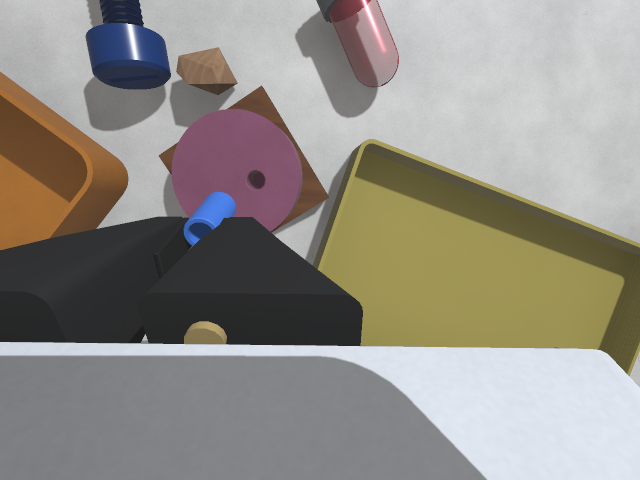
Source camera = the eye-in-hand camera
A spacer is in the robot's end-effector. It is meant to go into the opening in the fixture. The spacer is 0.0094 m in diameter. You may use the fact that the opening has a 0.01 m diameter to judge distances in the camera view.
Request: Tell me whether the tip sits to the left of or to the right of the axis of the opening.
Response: right
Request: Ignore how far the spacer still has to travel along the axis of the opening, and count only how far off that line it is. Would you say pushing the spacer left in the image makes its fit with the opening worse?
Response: No
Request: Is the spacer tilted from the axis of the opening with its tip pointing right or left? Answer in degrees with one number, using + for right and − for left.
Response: -2
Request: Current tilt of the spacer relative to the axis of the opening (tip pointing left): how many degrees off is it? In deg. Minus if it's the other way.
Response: 2
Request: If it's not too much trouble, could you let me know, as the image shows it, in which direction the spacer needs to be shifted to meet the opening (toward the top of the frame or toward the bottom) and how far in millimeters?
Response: Toward the top of the frame, 6 mm
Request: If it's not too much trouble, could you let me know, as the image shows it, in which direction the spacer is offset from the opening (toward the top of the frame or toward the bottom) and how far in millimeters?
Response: Toward the bottom of the frame, 6 mm
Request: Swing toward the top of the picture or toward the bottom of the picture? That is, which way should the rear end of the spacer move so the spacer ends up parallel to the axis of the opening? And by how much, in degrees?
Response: up, 17°
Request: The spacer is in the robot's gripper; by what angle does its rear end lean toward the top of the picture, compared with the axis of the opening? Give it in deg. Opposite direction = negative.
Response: -17
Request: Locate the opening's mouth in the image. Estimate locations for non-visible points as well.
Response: (255, 180)
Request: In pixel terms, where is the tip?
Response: (220, 206)
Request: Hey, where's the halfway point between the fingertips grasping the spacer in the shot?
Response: (208, 230)
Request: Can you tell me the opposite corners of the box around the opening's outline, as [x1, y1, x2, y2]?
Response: [246, 171, 264, 189]
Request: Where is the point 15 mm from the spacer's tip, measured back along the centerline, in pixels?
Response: (205, 228)
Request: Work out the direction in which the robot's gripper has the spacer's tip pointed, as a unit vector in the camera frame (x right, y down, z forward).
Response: [0.01, -0.47, 0.88]
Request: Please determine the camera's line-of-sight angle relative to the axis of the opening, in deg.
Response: 13°
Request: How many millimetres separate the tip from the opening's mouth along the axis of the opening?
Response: Unclear from nearly end-on: about 80 to 100 mm. A look from the side would help.
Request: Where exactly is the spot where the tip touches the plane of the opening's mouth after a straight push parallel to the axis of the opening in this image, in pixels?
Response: (272, 191)
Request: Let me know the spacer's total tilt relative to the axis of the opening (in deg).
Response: 17°
